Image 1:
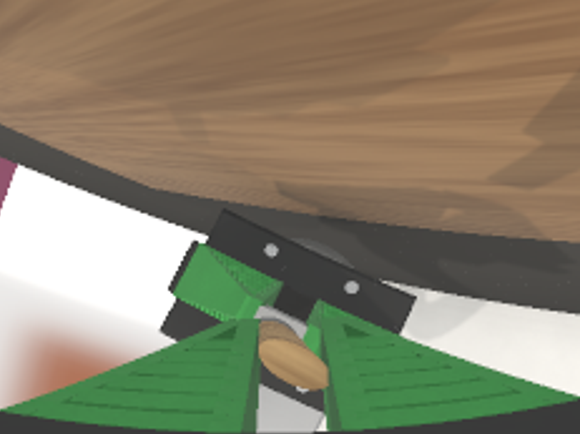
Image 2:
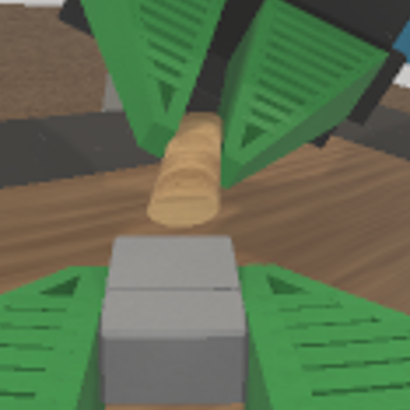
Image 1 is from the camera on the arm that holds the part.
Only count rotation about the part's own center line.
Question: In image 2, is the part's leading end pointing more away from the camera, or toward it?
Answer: toward
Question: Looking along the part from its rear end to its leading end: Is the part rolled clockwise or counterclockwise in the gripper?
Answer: clockwise
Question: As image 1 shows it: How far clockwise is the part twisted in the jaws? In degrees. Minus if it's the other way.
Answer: +31.7
